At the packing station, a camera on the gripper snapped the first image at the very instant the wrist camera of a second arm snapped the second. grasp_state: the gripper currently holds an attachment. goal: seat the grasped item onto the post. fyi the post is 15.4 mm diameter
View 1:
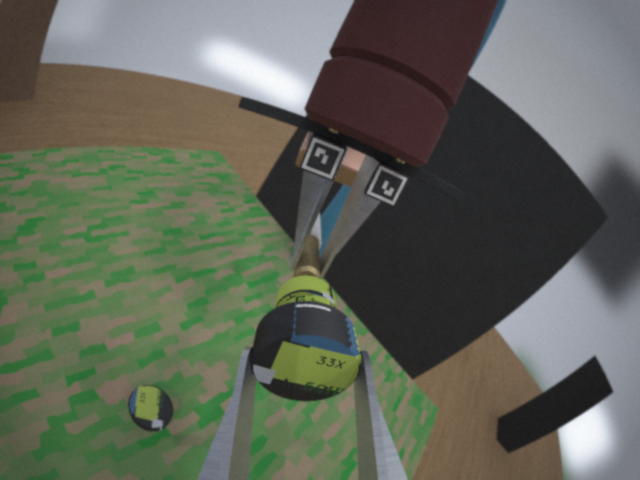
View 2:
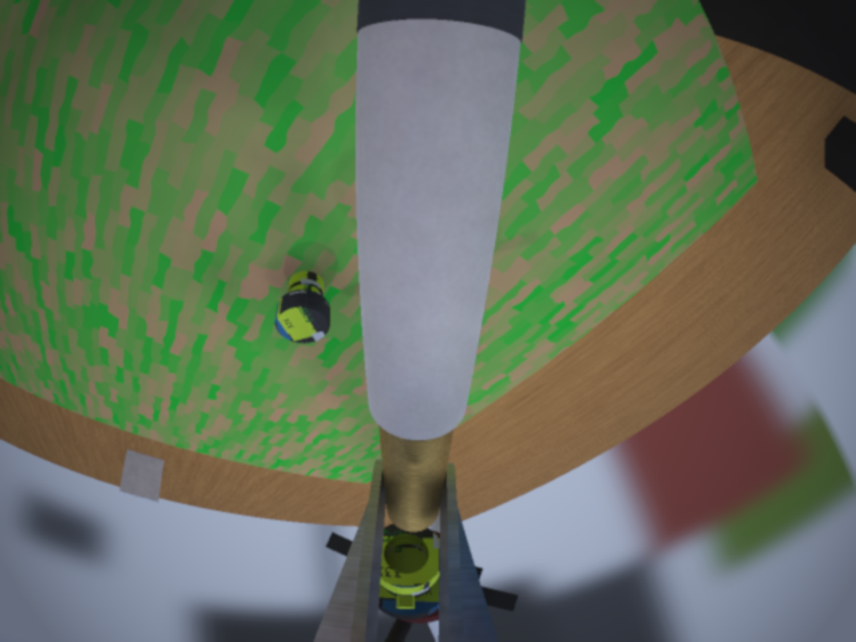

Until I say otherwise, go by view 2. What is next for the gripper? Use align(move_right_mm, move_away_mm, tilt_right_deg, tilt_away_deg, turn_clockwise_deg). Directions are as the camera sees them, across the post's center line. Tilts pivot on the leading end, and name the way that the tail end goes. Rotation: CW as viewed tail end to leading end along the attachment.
align(1.8, 5.4, -1, 2, 0)
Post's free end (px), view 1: [306, 279]
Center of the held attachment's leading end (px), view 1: [305, 300]
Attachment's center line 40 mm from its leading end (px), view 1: [305, 366]
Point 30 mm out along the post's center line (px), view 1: [305, 313]
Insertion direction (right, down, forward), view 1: [-0.03, -0.42, 0.91]
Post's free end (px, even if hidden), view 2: [412, 510]
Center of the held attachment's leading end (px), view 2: [406, 553]
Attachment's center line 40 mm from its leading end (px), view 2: [407, 580]
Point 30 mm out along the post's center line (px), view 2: [411, 542]
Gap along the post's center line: 27.6 mm
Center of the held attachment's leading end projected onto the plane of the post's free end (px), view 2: [406, 526]
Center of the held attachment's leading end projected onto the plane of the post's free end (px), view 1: [307, 270]
